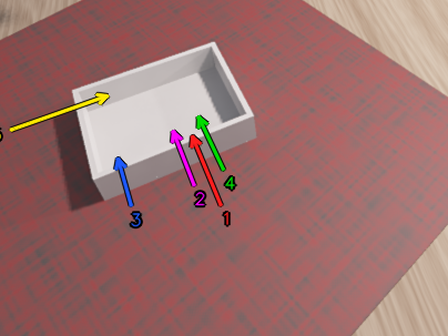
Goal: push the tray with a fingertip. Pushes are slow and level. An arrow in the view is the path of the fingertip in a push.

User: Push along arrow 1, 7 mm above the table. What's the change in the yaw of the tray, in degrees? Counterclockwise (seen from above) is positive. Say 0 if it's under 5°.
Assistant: 12
